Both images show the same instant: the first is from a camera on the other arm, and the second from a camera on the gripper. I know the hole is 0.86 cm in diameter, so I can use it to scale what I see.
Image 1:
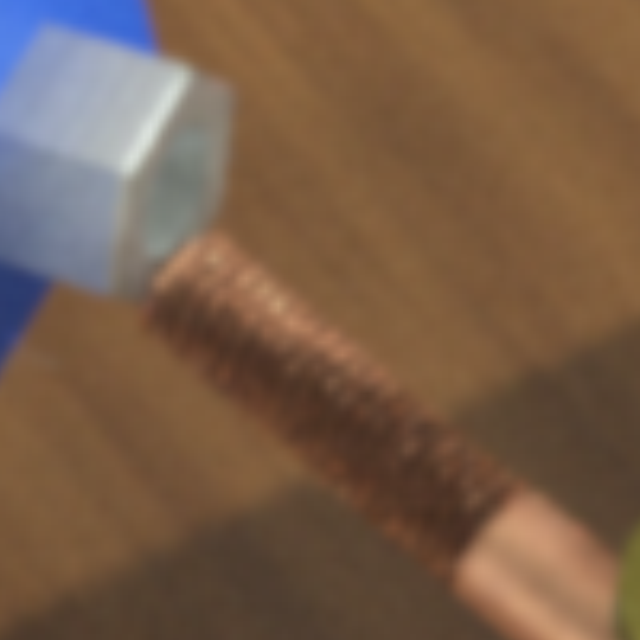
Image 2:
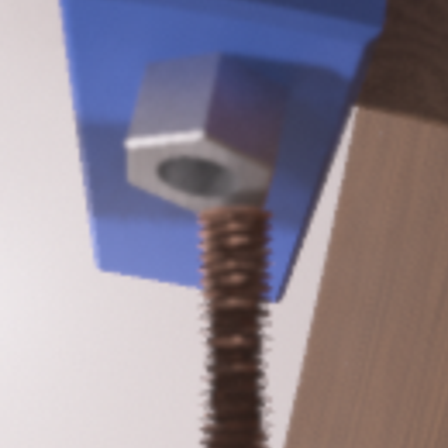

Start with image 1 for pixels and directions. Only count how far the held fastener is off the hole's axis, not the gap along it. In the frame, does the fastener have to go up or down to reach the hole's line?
It has to go up in the frame.

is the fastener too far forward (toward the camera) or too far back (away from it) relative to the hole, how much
too far back, 2 mm

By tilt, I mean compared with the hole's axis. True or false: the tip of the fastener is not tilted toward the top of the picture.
False

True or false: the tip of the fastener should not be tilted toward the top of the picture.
True
